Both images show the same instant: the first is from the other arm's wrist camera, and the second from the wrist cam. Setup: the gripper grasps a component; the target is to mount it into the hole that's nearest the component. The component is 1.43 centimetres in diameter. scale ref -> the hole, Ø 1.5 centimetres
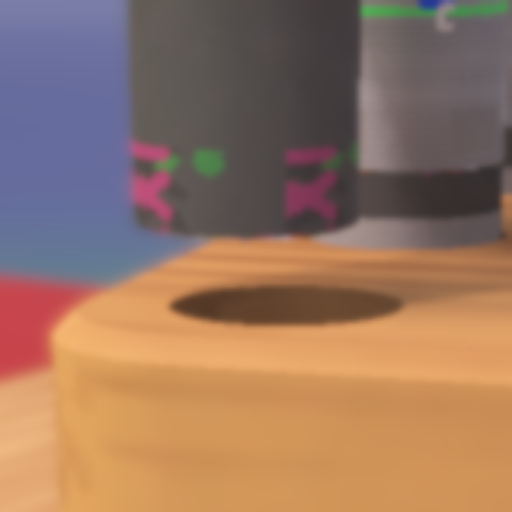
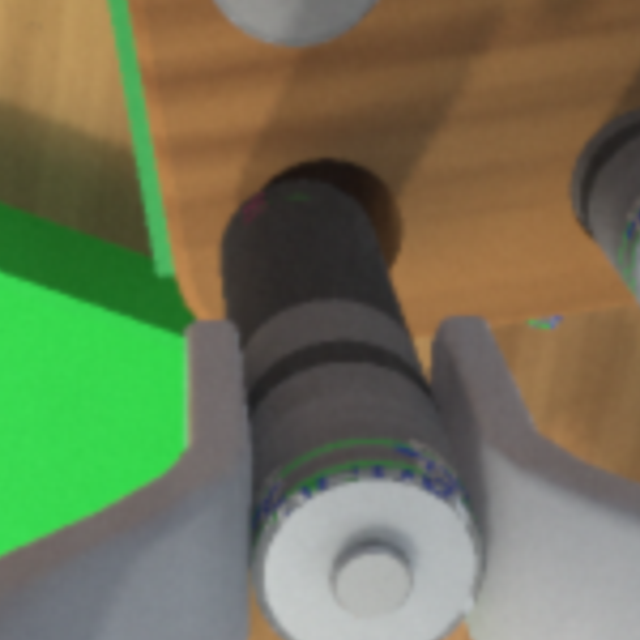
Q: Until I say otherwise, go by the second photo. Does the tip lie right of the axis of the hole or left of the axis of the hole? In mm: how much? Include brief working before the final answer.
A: Tip at [297, 252], hole at [323, 234]
Gap along the axis ≈ 4.7 mm
Pushed straight in, it lands at [293, 233]
Its miss has a component of 29.0 px left
Scale that way ≈ 10.74 px/mm
Offset = 29.0 / 10.74 = 2.7 mm
Final answer: 2.7 mm left
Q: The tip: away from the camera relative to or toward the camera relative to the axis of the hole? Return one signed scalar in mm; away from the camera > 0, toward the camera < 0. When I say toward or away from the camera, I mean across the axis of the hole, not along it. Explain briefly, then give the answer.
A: The second photo: tip at [297, 252], hole at [323, 234]
The first photo: tip at [246, 225], hole at [286, 304]
Let g be the gap along the axis, d the offset away from the second photo's camera, and s the offset to the right in the second photo
s ≈ -2.7 mm
In the second photo it looks 1.0 mm out along the axis: 0.39 g + 0.92 d + 0.02 s = 1.0
In the first photo it looks 4.9 mm out along the axis: 0.98 g - 0.17 d - 0.03 s = 4.9
Solving: g = 4.8 mm, d = -0.9 mm
Final answer: -0.9
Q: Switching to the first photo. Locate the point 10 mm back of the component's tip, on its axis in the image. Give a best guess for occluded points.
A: [244, 58]
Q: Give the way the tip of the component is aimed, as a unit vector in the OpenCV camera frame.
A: [0.00, 0.92, 0.39]
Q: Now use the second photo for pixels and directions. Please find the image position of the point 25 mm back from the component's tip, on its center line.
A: [326, 381]
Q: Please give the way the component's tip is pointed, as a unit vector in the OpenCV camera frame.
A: [-0.06, -0.34, 0.94]
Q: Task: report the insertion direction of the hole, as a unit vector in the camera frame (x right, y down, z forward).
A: [-0.06, -0.34, 0.94]
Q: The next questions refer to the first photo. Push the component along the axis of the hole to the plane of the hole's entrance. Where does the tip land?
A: [247, 301]
